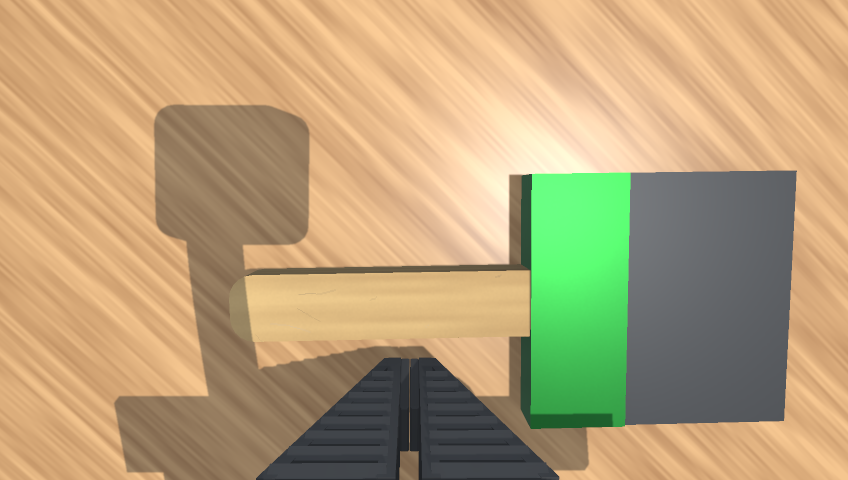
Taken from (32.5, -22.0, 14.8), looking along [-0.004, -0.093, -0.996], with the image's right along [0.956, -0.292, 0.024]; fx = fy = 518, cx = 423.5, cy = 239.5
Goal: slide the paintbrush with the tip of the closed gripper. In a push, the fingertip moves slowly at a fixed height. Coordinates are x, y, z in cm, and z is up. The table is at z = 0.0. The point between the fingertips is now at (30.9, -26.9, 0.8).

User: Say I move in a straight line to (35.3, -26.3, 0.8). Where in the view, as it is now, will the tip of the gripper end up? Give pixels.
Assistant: (552, 313)

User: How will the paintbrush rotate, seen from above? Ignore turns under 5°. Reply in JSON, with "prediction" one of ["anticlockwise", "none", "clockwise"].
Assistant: {"prediction": "none"}

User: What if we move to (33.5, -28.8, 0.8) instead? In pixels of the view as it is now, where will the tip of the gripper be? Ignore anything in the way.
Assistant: (515, 413)
